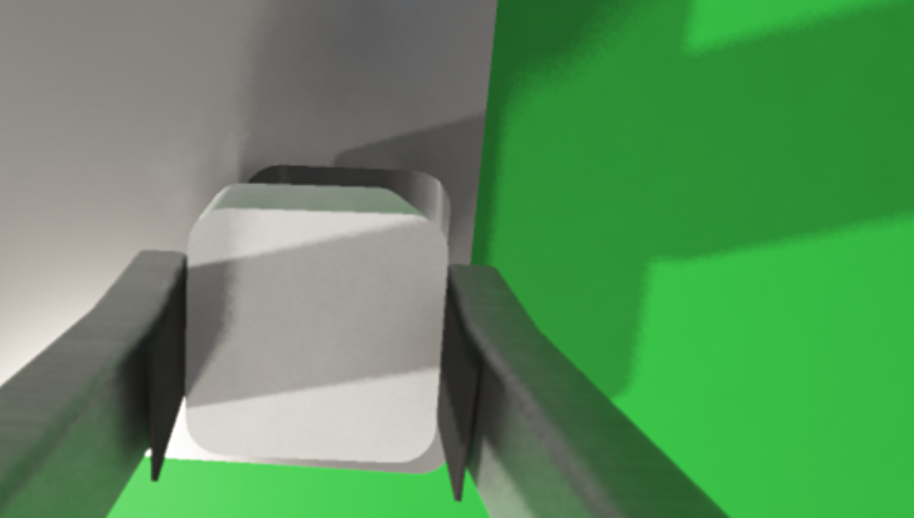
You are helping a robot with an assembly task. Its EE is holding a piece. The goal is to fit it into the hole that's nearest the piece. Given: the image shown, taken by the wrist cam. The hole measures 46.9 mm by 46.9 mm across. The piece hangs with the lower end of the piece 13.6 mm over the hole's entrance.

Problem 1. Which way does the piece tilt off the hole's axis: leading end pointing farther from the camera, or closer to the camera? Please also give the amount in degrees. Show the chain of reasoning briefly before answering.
If it were straight, the piece would be seen about 17° from end-on
It's seen about 12° from end-on
Its tail end leans 17 - 12 = 5° closer to the camera, so its leading end points farther from the camera
Answer: 5 deg farther

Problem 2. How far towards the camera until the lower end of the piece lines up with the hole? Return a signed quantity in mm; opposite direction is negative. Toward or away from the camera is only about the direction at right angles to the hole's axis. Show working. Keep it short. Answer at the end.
Leading end at (306, 281), hole at (341, 268)
Gap along the axis ≈ 13.6 mm
Pushed straight in, it lands at (307, 264)
Its miss has a component of 4.6 px closer to the camera
Scale that way ≈ 4.17 px/mm
Offset = 4.6 / 4.17 = 1.1 mm
Answer: -1.1

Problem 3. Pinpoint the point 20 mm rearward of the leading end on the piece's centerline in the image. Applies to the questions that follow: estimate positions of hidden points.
(308, 302)

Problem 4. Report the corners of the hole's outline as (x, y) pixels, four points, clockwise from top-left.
(242, 163), (454, 172), (435, 369), (237, 357)

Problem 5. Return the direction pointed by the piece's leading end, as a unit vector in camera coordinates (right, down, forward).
[0.03, -0.17, 0.98]
